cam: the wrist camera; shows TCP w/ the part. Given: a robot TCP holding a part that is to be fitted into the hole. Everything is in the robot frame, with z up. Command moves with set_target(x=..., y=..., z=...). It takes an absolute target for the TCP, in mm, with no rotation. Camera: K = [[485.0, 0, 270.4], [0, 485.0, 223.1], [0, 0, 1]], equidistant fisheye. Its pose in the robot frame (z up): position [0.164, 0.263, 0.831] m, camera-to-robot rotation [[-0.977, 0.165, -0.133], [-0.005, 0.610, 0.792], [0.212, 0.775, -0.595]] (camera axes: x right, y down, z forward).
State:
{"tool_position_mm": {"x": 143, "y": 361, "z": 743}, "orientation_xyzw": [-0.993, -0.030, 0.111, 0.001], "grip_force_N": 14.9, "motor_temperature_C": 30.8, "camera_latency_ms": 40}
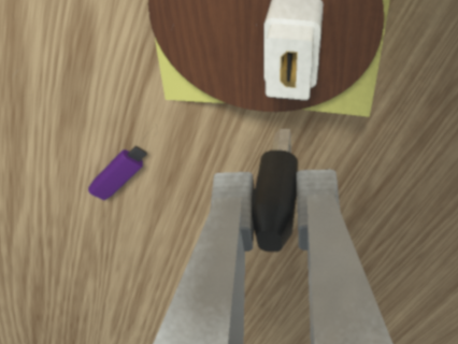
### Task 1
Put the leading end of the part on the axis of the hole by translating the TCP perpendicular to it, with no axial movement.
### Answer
set_target(x=145, y=358, z=742)
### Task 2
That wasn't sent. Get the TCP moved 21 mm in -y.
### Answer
set_target(x=143, y=340, z=743)
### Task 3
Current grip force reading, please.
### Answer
14.9 N
